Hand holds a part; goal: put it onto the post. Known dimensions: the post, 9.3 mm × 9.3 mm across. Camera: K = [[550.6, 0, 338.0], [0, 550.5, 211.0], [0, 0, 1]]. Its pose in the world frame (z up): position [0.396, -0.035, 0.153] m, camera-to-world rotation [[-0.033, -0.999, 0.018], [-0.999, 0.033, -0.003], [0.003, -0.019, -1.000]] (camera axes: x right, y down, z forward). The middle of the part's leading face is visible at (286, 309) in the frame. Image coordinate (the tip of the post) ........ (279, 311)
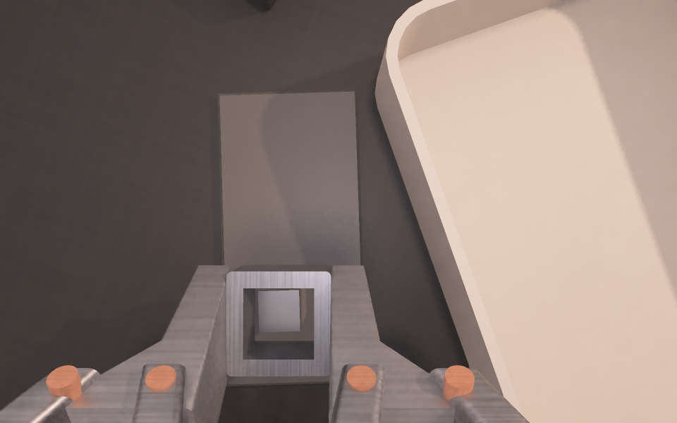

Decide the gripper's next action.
It's lined up and straight, so guide it straight on.
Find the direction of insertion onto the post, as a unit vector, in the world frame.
[0.00, 0.00, -1.00]
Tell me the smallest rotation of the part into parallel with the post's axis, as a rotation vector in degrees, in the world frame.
[0, 0, 0]
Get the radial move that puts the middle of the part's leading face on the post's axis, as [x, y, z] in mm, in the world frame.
[-0.3, 1.6, 0.0]
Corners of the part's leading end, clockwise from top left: (240, 264), (331, 264), (331, 355), (240, 355)
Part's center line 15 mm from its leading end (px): (279, 322)
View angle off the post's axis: 11°
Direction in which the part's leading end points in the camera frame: [-0.01, 0.01, 1.00]
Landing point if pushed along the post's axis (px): (286, 309)
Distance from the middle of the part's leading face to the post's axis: 1.6 mm
